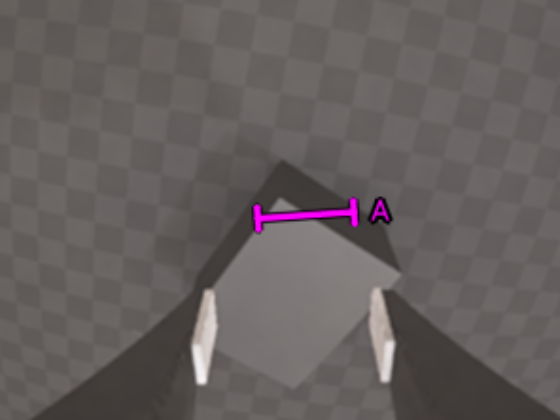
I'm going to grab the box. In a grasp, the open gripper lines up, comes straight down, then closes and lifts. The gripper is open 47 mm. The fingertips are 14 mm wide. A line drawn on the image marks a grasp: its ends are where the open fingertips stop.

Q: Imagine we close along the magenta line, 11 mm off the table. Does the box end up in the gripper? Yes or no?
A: No
